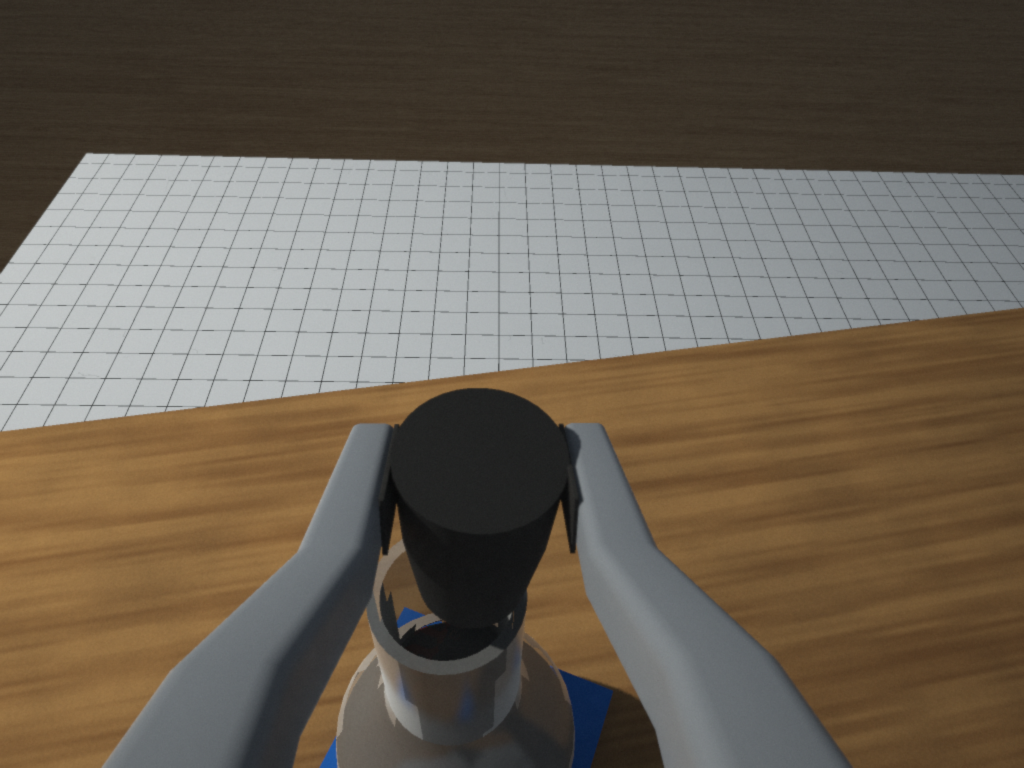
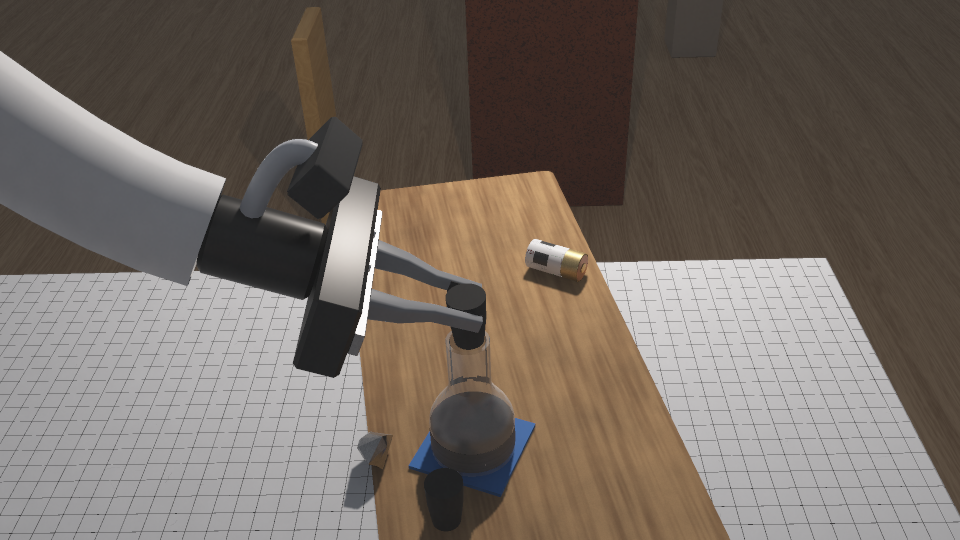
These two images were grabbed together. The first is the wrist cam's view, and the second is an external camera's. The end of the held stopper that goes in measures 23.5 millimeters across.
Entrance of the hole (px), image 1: (447, 594)
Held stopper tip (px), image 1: (472, 575)
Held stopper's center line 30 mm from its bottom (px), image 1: (478, 479)
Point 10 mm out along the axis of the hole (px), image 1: (445, 566)
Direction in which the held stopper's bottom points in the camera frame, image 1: [-0.07, 0.66, 0.75]
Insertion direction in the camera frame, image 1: [-0.03, 0.68, 0.74]
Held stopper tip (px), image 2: (469, 339)
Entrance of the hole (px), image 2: (467, 340)
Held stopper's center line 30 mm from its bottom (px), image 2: (466, 303)
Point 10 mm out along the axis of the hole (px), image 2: (467, 328)
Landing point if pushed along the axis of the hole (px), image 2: (469, 344)
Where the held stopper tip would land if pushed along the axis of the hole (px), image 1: (472, 587)
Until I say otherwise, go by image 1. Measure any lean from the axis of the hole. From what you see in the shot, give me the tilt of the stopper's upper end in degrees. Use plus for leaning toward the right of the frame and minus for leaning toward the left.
2°
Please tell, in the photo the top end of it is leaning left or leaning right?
right
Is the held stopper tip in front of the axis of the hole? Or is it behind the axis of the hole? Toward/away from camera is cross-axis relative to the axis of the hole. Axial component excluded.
Behind
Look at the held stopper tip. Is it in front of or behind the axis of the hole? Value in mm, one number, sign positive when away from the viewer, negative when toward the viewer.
1.0
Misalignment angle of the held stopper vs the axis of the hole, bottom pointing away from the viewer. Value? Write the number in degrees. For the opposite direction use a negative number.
1
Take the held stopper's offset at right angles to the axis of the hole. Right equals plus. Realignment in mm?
-4.6 mm
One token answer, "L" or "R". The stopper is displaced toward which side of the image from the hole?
R
